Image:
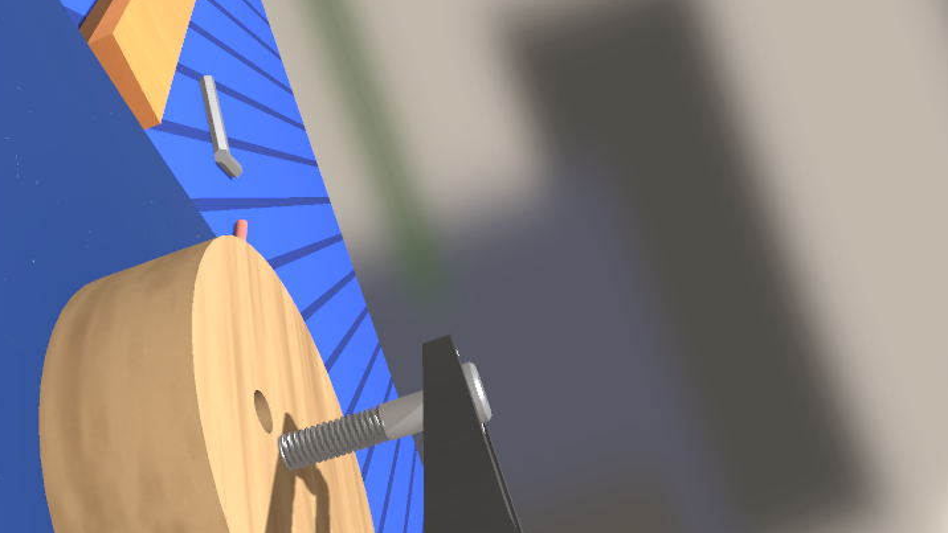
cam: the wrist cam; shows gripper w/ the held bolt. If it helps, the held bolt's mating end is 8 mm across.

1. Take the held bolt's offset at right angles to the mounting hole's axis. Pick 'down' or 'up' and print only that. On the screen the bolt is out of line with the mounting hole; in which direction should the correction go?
up
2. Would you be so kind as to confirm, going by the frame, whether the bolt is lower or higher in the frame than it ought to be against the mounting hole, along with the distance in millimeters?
Lower, 9.4 mm
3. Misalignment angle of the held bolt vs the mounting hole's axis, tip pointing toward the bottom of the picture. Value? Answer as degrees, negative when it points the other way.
+1
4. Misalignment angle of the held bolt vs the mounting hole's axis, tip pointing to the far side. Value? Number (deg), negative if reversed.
+1
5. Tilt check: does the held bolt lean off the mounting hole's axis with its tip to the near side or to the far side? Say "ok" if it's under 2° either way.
ok
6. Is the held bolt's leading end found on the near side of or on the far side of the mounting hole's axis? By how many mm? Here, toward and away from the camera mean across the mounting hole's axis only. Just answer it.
far side, 5.6 mm
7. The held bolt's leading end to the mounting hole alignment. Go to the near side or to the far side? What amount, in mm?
near side, 5.6 mm
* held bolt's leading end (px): (285, 453)
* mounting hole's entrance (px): (263, 411)
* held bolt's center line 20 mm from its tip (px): (377, 425)
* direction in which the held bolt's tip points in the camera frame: [-0.93, 0.35, 0.12]
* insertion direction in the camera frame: [-0.94, 0.33, 0.12]
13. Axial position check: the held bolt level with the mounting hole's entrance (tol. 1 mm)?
yes
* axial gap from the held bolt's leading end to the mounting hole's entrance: 0.2 mm
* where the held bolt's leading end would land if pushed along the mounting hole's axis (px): (284, 453)
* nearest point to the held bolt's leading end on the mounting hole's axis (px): (264, 411)
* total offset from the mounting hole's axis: 10.9 mm
